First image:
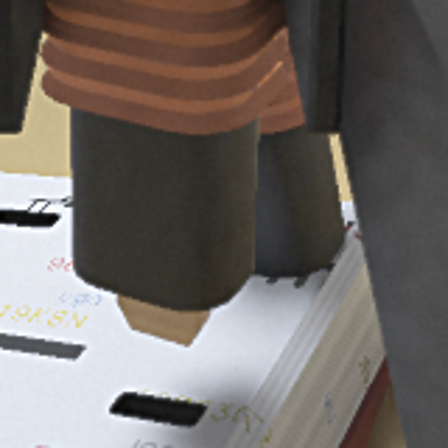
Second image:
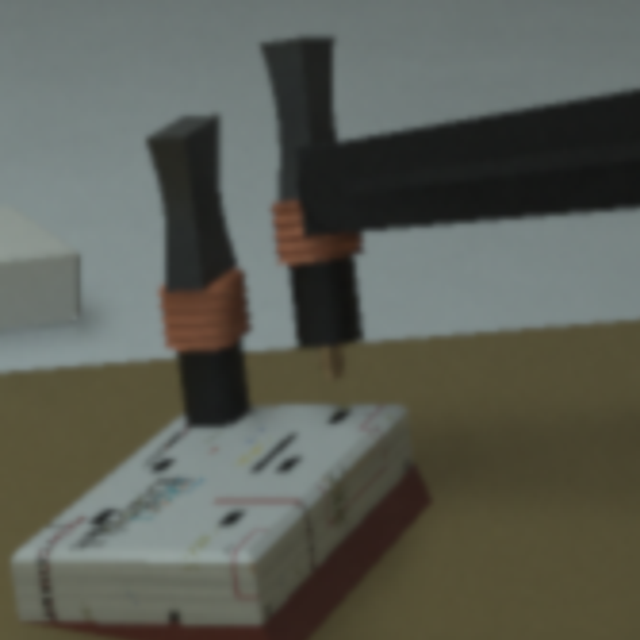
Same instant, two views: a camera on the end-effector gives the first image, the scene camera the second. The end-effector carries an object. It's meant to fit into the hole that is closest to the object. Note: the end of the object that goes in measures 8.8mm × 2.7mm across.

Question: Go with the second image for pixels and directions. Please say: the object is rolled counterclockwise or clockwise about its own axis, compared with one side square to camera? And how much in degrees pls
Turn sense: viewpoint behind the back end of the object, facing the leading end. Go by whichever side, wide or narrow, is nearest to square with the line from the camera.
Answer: Unclear from this view: probably between 40.0° clockwise and 4.0° counterclockwise. A closer look or another angle would help.
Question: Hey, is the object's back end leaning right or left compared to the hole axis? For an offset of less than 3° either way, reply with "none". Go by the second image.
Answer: none
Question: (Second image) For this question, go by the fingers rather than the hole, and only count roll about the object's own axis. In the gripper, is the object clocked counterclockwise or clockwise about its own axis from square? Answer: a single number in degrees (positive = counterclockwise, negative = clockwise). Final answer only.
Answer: -26.5
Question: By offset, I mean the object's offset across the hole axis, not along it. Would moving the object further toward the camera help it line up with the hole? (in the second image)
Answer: Yes
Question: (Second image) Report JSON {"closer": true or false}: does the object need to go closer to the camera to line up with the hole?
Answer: {"closer": true}
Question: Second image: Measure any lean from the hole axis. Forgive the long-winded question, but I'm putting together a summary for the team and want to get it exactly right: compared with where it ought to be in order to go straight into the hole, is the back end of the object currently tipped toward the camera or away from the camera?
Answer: Away
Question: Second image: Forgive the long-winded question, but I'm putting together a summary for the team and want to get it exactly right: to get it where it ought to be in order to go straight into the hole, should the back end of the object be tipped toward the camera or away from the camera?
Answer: Toward
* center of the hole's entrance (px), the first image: (157, 409)
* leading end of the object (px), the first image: (162, 332)
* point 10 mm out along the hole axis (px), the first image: (136, 318)
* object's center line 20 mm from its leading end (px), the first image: (164, 138)
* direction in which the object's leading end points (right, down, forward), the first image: [-0.01, 0.95, 0.30]
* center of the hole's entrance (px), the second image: (339, 416)
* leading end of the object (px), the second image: (334, 378)
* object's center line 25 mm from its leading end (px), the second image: (321, 262)
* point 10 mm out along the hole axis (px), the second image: (335, 371)
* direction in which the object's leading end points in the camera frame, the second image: [0.13, 0.98, 0.13]
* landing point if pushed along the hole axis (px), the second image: (338, 413)
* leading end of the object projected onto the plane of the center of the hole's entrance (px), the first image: (178, 405)
